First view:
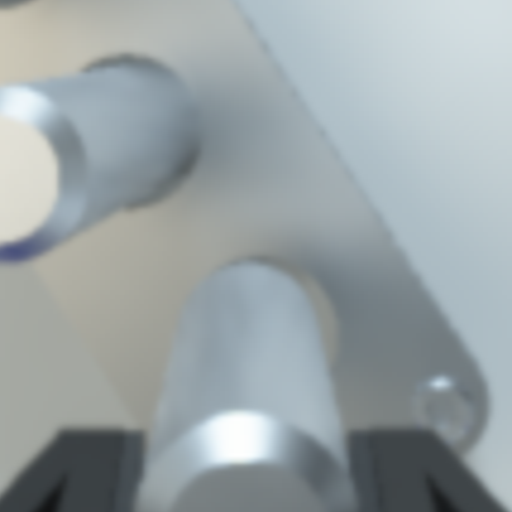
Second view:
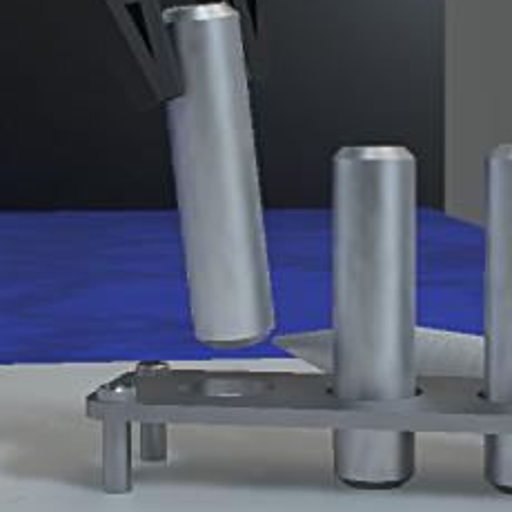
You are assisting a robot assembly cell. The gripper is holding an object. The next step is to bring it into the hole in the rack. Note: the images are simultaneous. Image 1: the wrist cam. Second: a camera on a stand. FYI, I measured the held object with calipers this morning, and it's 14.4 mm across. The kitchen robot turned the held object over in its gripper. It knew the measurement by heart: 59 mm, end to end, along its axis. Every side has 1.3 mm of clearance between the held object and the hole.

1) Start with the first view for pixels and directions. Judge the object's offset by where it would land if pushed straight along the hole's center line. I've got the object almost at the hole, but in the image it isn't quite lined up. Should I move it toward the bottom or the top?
bottom
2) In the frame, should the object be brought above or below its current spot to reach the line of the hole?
Below
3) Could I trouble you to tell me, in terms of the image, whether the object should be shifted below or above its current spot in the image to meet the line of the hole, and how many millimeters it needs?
Below, 2.4 mm
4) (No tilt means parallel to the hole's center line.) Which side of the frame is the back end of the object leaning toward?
Right
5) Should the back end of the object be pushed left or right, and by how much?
Left, 9°
